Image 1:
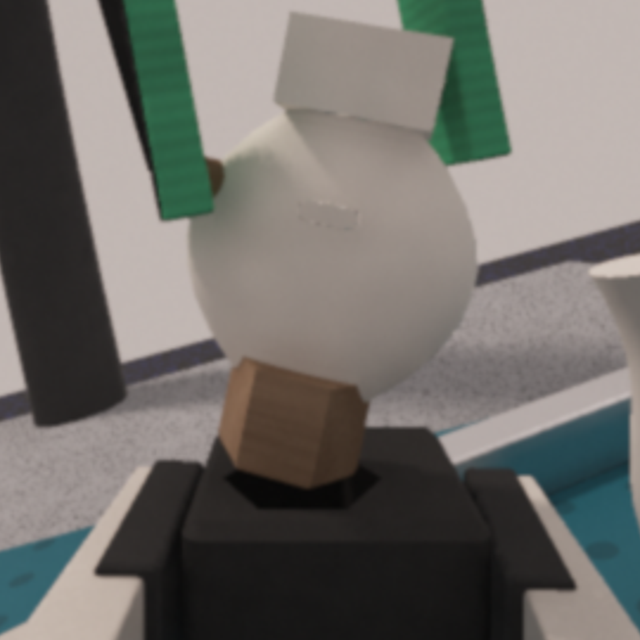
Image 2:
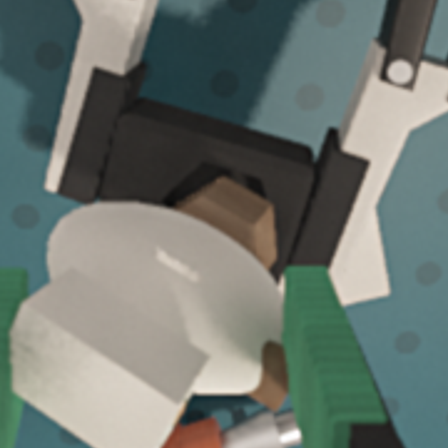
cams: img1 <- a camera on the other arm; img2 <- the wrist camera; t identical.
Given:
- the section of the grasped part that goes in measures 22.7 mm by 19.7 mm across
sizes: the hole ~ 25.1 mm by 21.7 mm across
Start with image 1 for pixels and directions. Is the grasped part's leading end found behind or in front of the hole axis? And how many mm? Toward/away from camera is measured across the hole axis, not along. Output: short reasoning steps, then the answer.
Image 1: leading end at (284, 456), hole at (302, 478)
Image 2: leading end at (229, 227), hole at (218, 216)
Let g be the gap along the axis, d the offset away from image 1's camera, and s the offset to the right in image 1
s ≈ -2.8 mm
In image 1 it looks 3.1 mm out along the axis: 0.92 g + 0.38 d = 3.1
In image 2 it looks 1.5 mm out along the axis: 0.39 g + 0.92 d + 0.02 s = 1.5
Solving: g = 3.2 mm, d = 0.3 mm
So: behind, 0.3 mm
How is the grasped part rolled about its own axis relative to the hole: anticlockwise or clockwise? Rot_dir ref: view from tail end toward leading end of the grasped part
clockwise
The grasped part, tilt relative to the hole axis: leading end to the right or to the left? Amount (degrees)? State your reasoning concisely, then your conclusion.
Leading end at (284, 456)
50 mm back along its center line: (349, 146)
If it were straight, that would be at (287, 139)
The difference has a component of 62.8 px to the right
At about 6.25 px/mm, that's 62.8 / 6.25 = 10.0 mm
Its tail end leans asin(10.0 / 50) = 12° that way, so its leading end points to the left
So: left, 12°
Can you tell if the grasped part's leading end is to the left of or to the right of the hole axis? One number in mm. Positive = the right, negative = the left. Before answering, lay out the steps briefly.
Leading end at (284, 456), hole at (302, 478)
Gap along the axis ≈ 3.3 mm
Pushed straight in, it lands at (284, 477)
Its miss has a component of 17.8 px to the left
Scale that way ≈ 6.36 px/mm
Offset = 17.8 / 6.36 = 2.8 mm
So: -2.8
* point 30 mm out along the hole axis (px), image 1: (303, 286)
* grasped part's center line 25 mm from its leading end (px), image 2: (188, 272)
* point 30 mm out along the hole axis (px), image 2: (199, 280)
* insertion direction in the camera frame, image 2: [0.19, -0.25, 0.95]
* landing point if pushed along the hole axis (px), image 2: (231, 221)
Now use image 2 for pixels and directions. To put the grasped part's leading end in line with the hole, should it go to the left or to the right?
left
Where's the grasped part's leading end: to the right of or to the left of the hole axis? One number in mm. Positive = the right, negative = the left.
2.8
